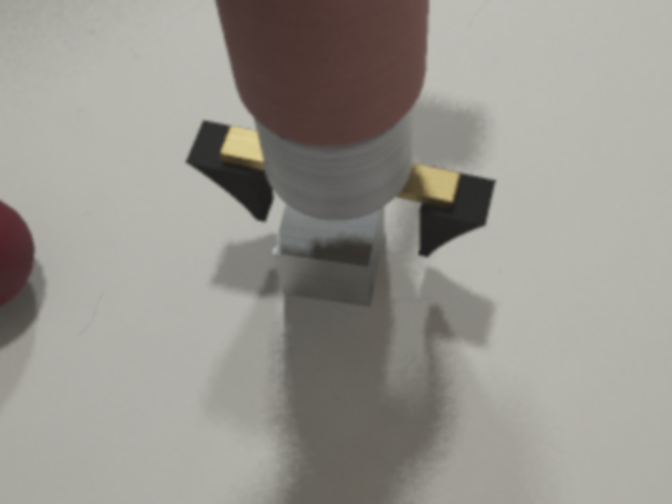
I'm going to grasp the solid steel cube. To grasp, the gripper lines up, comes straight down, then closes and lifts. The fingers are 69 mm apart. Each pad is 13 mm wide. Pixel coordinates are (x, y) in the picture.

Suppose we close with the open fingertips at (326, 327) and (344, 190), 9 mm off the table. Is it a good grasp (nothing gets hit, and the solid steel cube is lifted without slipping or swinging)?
Yes.
